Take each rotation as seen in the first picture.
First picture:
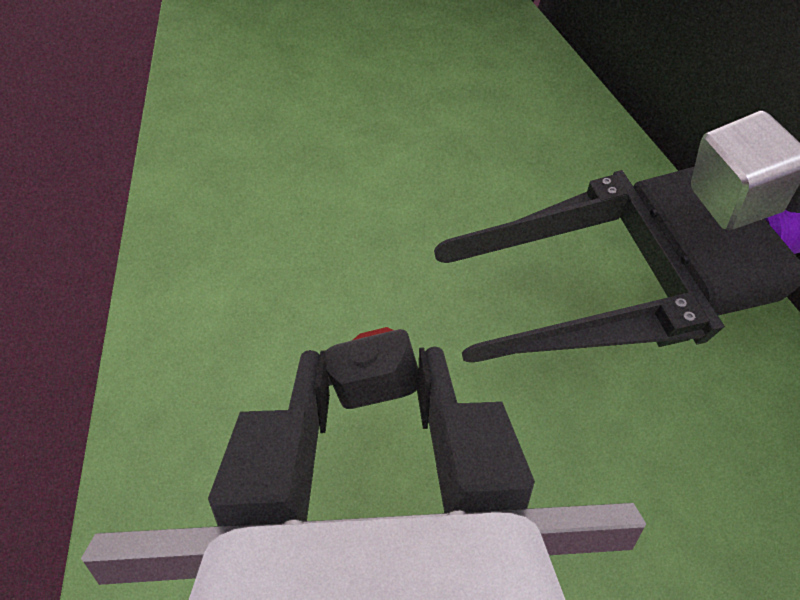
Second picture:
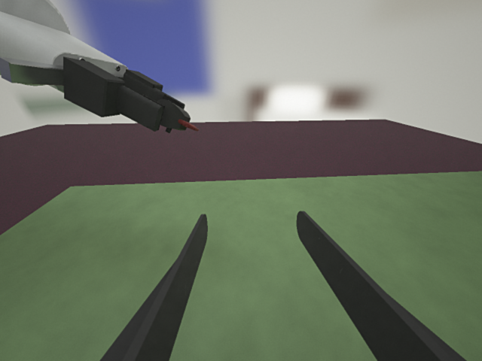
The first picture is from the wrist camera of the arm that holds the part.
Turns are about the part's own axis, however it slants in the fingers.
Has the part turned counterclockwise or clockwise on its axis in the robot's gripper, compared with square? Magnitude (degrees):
Counterclockwise, 15°
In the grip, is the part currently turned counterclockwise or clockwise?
Counterclockwise
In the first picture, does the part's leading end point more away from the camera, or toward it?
Away
